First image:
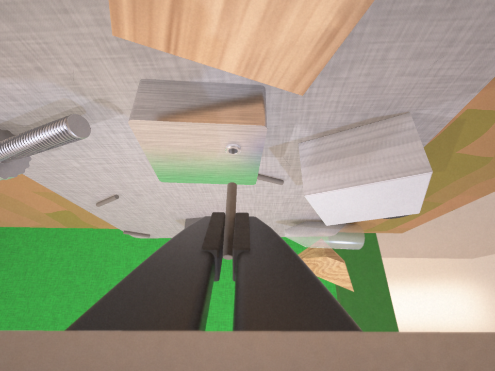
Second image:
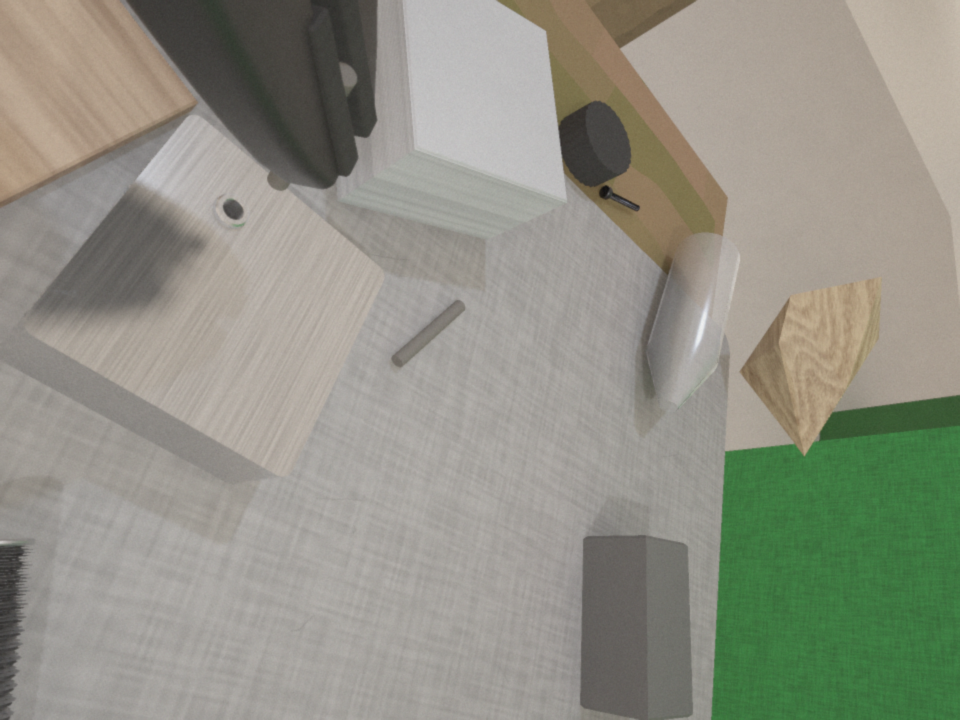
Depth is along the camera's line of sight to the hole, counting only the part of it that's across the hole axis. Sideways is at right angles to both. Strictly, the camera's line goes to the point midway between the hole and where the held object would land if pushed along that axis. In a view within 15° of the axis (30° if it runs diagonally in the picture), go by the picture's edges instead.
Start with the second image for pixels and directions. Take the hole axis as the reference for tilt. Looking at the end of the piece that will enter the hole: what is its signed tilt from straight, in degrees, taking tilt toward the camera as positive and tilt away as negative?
-3.4°
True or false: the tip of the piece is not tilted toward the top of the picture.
True
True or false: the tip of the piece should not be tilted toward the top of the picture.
False
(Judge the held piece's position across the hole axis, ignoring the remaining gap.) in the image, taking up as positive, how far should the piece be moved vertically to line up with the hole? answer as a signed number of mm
+1 mm
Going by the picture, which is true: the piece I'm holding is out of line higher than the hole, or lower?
lower
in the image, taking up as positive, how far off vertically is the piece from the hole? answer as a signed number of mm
-1 mm
